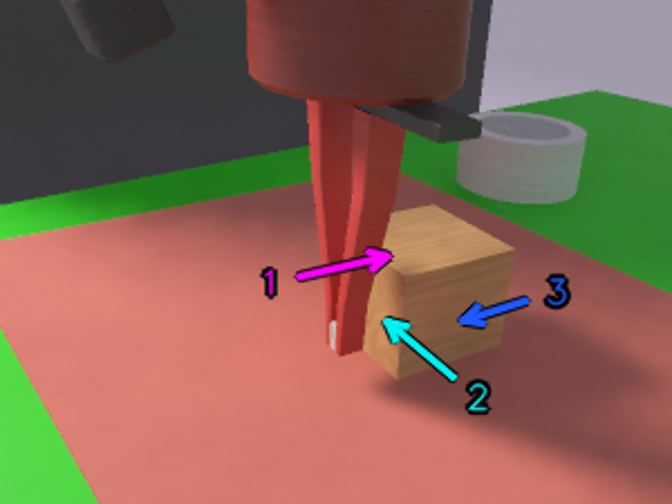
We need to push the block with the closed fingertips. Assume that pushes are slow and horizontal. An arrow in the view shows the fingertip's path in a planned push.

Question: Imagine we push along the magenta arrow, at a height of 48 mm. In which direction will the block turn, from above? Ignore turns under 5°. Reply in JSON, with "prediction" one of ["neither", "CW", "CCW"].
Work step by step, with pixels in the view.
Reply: The push goes from [299, 276] to [387, 256].
In the view, it goes mostly right.
The center of mass is at [416, 285]. Projected to the push's height, it's at [420, 248].
The push's line passes through the center of mass.
Pushing right, through the center of mass, slides it with almost no turn.
Answer: {"prediction": "neither"}
